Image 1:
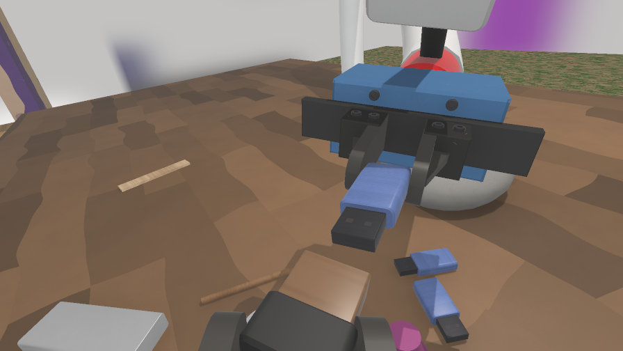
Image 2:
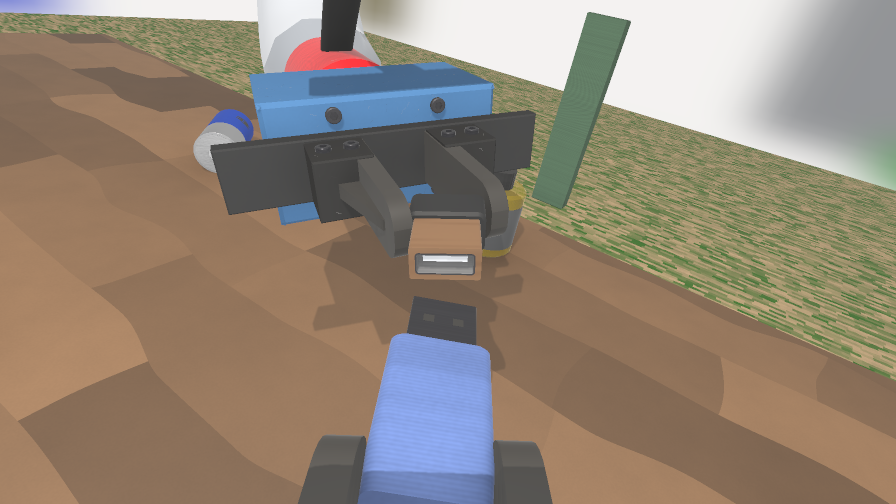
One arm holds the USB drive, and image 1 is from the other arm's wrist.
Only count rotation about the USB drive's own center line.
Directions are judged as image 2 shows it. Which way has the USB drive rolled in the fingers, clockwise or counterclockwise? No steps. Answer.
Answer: Clockwise
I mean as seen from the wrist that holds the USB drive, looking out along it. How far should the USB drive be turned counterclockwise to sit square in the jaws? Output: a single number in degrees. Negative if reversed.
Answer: 8
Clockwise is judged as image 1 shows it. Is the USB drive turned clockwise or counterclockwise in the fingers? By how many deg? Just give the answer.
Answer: 8 degrees counterclockwise
